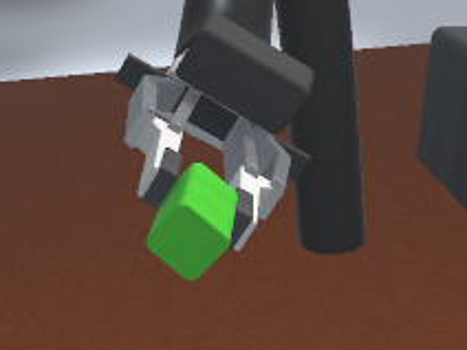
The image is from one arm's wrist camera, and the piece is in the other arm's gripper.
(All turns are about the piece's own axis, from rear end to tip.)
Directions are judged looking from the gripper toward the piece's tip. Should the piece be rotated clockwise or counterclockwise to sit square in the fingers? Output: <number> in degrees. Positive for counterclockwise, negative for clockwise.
-10.1
